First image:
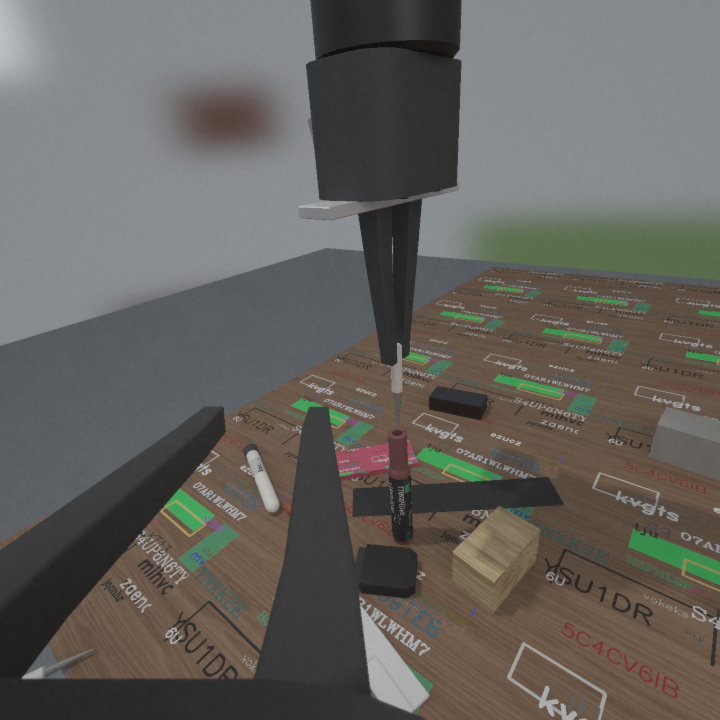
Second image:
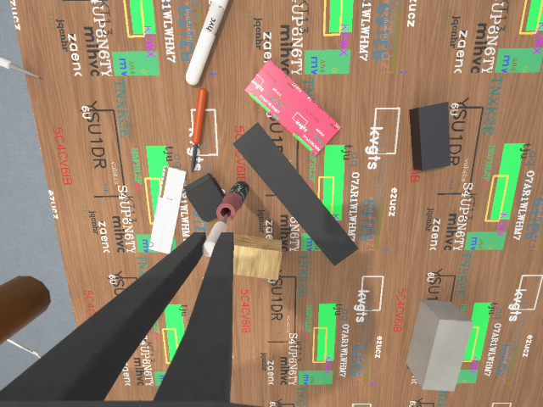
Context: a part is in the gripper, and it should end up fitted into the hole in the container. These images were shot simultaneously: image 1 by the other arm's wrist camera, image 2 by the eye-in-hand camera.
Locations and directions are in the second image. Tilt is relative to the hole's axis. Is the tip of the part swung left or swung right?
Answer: It's swung left.
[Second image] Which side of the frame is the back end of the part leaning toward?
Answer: Right
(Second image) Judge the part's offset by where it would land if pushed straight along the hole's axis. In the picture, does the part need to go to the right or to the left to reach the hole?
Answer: It needs to go to the left.
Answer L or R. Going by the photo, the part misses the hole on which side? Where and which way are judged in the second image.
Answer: R
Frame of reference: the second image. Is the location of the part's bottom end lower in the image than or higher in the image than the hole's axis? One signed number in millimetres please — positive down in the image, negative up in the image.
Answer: 0.1
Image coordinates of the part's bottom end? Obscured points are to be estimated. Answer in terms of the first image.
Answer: (398, 425)
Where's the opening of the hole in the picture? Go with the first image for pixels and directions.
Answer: (397, 433)
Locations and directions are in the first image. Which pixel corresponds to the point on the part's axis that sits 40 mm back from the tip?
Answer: (396, 378)
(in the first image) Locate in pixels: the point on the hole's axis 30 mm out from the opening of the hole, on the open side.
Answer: (395, 399)
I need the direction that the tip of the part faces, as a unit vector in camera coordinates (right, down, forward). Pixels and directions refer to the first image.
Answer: [0.06, 0.91, 0.41]
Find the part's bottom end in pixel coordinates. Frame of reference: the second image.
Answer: (226, 214)
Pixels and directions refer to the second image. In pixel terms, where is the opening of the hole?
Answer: (225, 212)
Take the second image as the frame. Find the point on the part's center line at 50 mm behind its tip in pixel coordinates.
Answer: (215, 238)
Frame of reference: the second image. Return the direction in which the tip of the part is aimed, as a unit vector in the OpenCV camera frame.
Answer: [-0.04, -0.23, 0.97]
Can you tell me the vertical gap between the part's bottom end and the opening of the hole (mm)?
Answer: 6.2 mm
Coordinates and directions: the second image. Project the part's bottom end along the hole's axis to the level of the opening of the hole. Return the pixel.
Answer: (227, 212)
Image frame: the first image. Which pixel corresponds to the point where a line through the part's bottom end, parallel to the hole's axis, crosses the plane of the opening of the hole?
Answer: (398, 432)
